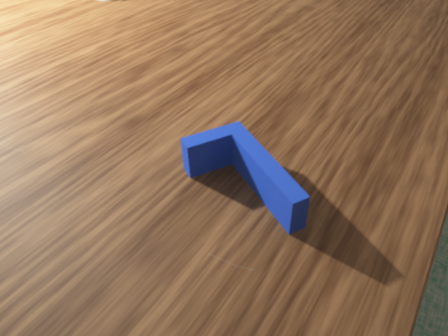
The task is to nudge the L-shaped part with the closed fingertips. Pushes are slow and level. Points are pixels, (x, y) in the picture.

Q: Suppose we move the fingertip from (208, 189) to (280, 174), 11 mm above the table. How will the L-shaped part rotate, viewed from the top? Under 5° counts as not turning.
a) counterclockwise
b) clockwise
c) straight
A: a
